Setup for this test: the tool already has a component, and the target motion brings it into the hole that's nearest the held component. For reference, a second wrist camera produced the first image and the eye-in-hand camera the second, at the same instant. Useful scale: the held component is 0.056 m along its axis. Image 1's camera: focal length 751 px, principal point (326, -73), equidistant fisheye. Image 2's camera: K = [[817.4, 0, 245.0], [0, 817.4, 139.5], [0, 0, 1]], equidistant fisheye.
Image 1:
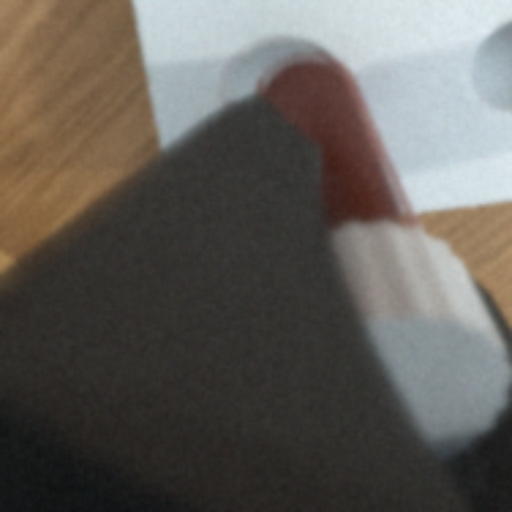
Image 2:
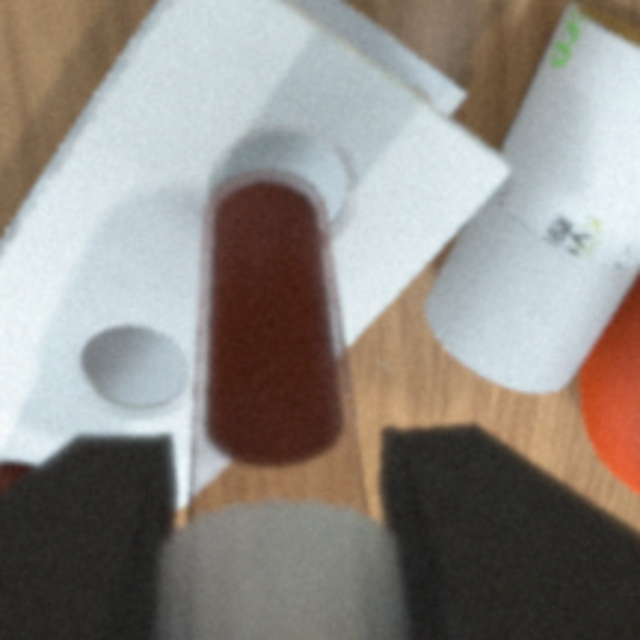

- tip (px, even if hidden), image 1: (306, 98)
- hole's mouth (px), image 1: (283, 94)
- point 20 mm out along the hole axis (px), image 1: (281, 180)
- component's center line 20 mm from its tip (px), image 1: (325, 170)
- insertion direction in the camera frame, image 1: [-0.04, -0.29, 0.96]
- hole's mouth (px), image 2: (284, 194)
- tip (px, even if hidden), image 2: (265, 215)
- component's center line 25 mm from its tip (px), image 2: (272, 378)
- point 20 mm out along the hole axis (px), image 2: (289, 293)
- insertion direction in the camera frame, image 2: [0.02, -0.41, 0.91]
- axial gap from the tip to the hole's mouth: 1 mm
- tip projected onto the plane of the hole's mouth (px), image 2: (265, 211)
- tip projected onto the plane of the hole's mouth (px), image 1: (305, 94)
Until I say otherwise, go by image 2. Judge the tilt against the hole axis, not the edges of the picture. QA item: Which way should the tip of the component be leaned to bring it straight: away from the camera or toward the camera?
The tip should be leaned 7.7° away from the camera.
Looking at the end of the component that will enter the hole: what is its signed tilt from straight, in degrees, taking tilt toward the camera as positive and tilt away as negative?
7.7°
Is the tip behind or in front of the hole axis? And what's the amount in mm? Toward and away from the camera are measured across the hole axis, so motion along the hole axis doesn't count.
2 mm behind
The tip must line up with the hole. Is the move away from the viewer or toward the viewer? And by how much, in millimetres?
2 mm toward
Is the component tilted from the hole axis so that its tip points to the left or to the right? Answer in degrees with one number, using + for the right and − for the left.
-0.8
